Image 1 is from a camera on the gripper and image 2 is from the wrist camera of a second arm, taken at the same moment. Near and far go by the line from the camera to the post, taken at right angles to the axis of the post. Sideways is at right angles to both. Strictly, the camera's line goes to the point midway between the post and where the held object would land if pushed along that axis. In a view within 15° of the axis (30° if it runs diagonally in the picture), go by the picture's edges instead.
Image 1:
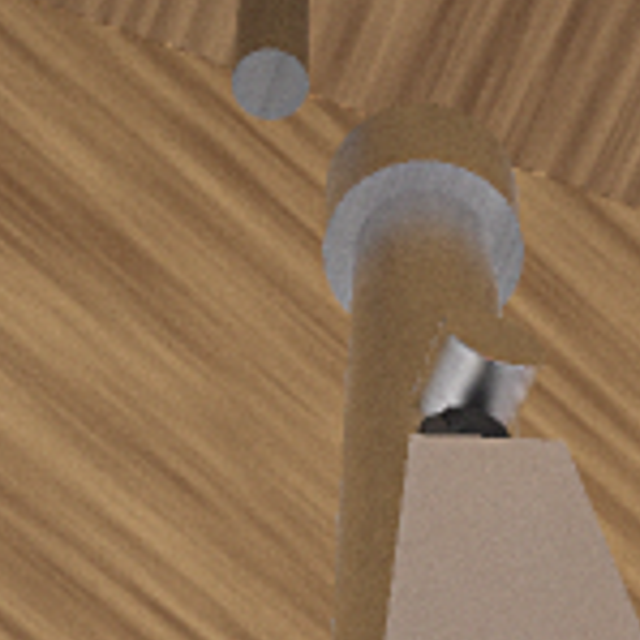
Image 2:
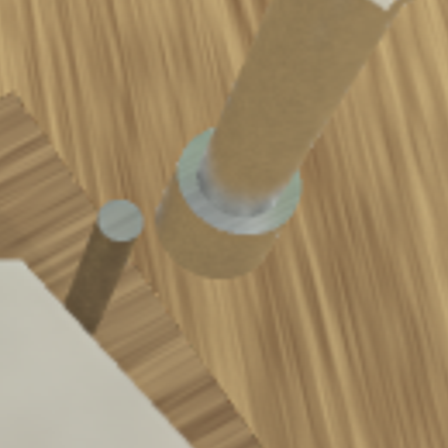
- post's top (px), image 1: [270, 84]
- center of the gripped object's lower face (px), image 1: [420, 190]
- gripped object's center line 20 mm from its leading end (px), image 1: [425, 317]
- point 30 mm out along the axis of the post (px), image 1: [261, 277]
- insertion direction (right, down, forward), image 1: [-0.01, -0.45, 0.89]
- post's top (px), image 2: [120, 220]
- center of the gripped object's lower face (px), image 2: [213, 227]
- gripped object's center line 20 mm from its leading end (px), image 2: [266, 129]
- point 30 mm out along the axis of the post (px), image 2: [175, 87]
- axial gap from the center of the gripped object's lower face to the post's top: 14.2 mm
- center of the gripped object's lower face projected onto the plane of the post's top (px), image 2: [184, 280]
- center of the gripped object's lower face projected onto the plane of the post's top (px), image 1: [415, 104]

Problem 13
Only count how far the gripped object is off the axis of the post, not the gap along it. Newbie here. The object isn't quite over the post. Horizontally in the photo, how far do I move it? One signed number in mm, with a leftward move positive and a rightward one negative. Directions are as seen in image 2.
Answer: +9.9 mm

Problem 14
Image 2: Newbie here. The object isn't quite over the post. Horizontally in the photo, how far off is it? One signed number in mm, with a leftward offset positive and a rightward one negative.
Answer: -9.9 mm

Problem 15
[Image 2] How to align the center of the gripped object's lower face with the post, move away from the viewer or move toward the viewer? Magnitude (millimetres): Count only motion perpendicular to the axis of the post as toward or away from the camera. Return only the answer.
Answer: 3.8 mm away

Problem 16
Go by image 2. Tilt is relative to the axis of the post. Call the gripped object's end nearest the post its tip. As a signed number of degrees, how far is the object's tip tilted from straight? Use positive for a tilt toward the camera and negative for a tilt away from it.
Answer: +2.8°

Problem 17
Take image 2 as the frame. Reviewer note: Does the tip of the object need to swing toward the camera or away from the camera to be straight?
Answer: The tip needs to swing 2.8° away from the camera.

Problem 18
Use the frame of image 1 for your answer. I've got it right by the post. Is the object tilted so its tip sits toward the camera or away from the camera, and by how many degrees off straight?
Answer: Tip away from the camera, 2.7°

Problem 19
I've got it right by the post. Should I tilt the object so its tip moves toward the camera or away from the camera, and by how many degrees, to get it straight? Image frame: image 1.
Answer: Tip toward the camera, 2.7°

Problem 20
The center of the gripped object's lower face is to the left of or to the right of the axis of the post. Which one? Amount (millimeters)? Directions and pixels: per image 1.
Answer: 10.4 mm right

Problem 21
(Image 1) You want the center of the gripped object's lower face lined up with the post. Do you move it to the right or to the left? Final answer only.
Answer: left
